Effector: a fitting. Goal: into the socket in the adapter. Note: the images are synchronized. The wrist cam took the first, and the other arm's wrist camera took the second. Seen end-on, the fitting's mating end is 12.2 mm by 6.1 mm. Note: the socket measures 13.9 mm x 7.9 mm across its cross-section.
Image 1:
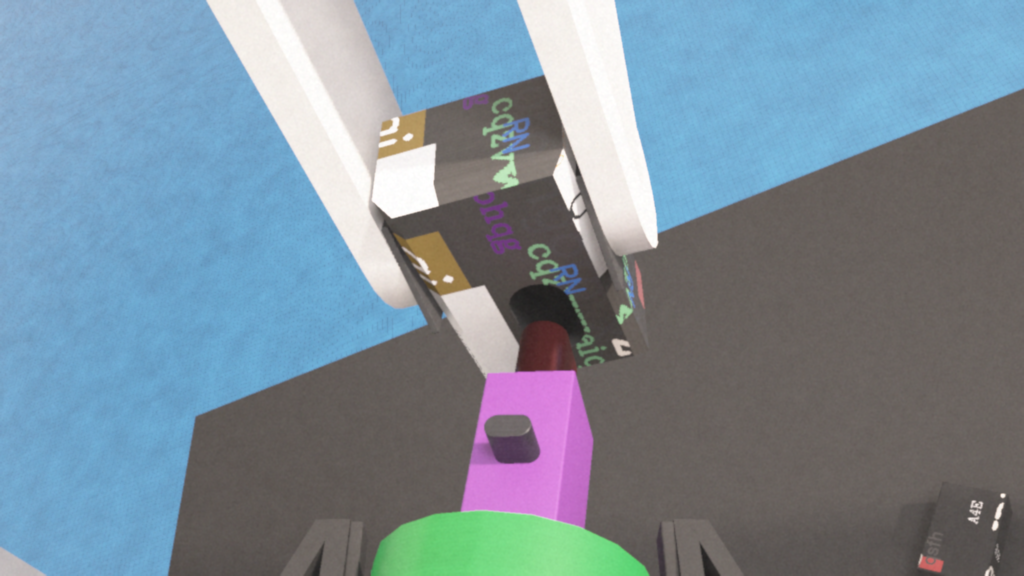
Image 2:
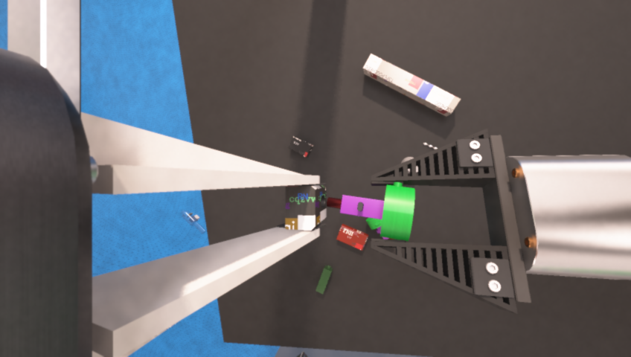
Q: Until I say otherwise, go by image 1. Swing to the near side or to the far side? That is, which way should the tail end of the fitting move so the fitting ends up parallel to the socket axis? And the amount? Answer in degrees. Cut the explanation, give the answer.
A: far side, 2 degrees

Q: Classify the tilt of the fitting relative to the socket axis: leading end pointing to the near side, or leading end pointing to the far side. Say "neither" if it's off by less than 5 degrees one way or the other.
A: neither

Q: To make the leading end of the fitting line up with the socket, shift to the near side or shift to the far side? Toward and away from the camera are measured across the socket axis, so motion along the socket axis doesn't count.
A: near side

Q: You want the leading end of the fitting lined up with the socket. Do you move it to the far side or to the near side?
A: near side

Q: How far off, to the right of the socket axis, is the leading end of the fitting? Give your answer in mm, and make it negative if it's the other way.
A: 0

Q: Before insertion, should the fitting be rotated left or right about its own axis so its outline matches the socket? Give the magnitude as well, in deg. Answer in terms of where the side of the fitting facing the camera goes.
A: left, 7 degrees

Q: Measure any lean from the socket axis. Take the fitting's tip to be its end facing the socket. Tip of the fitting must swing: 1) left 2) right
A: 1

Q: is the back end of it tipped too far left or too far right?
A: left

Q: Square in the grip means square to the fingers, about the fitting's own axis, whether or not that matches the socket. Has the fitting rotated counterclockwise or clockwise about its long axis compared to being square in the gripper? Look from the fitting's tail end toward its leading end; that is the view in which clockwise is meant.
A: counterclockwise
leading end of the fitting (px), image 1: [549, 350]
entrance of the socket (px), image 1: [547, 318]
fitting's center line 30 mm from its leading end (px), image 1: [519, 558]
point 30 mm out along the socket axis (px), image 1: [554, 526]
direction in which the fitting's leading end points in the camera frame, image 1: [0.14, -0.73, 0.67]
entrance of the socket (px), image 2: [323, 201]
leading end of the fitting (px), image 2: [328, 202]
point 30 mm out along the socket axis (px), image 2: [372, 202]
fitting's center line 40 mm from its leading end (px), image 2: [394, 212]
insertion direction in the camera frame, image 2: [-0.98, 0.00, 0.21]
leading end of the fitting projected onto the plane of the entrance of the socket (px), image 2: [323, 202]
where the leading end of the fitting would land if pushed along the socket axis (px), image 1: [549, 331]
